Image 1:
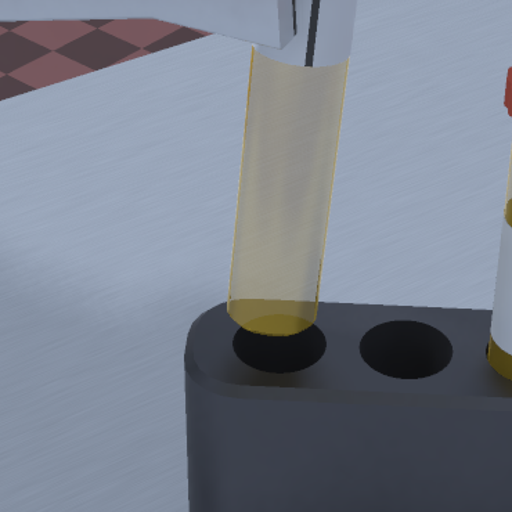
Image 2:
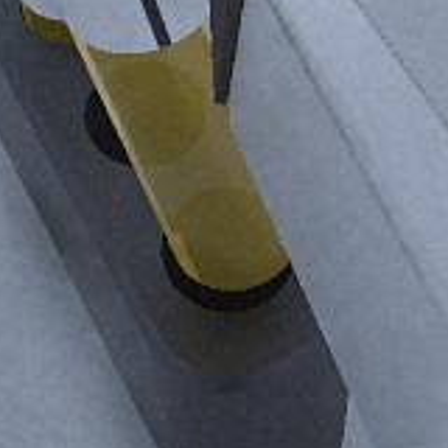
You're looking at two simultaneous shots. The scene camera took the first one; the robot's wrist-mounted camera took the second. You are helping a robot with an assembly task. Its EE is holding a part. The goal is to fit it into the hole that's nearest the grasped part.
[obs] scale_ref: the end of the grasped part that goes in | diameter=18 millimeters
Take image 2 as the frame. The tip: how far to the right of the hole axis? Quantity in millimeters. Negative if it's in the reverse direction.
1.3
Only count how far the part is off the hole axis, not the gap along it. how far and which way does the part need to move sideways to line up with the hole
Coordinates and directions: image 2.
1.3 mm left
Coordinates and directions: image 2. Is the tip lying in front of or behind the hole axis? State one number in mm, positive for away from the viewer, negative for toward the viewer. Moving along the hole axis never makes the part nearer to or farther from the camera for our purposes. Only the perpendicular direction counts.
-1.3
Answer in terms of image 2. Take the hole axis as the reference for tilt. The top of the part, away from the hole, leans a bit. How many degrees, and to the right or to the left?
9° to the left
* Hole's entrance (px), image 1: (279, 343)
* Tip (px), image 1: (271, 314)
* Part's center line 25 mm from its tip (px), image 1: (283, 203)
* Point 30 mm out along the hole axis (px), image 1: (281, 221)
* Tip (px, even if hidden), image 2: (236, 231)
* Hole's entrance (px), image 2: (227, 248)
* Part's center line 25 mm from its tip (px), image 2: (200, 138)
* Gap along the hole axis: 7.7 mm
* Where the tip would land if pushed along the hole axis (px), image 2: (237, 256)
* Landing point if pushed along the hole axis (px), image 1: (271, 344)
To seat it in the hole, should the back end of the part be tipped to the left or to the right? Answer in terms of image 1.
left
